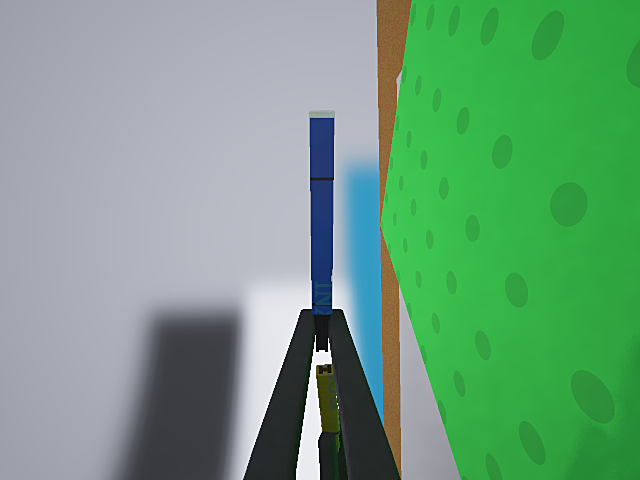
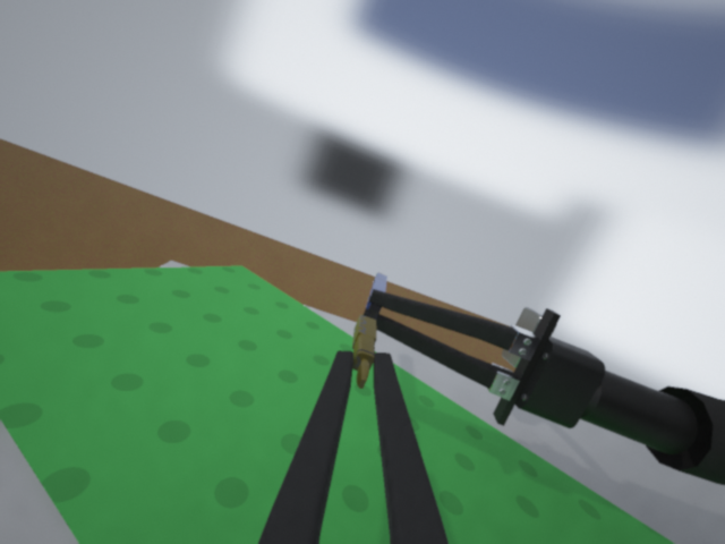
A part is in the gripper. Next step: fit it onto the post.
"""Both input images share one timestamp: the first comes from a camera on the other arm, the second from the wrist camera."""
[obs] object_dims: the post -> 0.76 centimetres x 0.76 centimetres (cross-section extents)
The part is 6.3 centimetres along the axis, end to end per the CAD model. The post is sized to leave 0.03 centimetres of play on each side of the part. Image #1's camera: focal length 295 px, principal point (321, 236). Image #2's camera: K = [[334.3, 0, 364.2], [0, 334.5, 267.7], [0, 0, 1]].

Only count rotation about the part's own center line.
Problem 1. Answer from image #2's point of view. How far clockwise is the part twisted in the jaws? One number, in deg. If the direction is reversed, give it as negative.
19
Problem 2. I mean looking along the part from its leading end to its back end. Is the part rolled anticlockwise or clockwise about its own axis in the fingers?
anticlockwise
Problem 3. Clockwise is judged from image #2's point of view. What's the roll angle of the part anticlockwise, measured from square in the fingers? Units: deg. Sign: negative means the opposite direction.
-19
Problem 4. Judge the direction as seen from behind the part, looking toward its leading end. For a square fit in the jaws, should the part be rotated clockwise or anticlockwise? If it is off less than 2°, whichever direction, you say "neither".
anticlockwise
